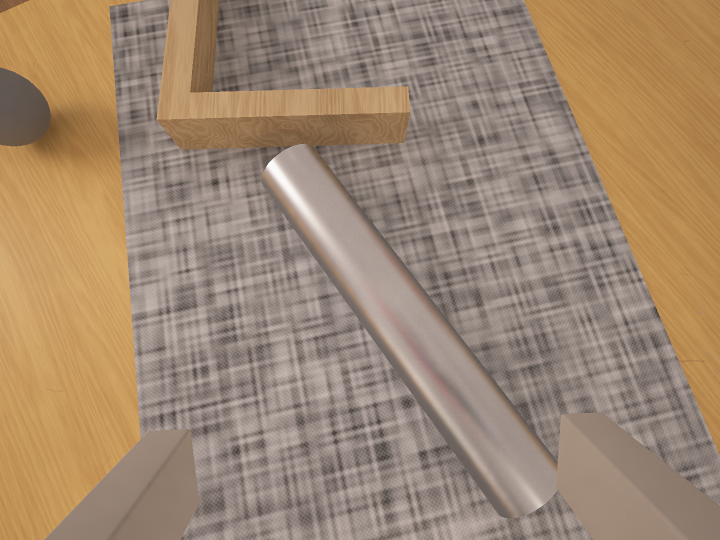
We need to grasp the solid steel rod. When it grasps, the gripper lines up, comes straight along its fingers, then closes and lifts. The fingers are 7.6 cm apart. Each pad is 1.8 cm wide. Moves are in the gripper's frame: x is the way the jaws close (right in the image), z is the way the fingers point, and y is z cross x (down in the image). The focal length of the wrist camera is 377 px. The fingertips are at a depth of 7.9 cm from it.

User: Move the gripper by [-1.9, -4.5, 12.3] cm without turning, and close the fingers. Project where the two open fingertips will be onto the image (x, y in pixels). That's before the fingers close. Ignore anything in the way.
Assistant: [248, 222] and [398, 217]

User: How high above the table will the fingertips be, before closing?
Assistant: 1.6 cm

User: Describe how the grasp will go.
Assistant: It slips out of the fingers as they lift.

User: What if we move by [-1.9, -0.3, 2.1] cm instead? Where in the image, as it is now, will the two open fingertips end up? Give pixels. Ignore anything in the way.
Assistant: [154, 405] and [445, 394]
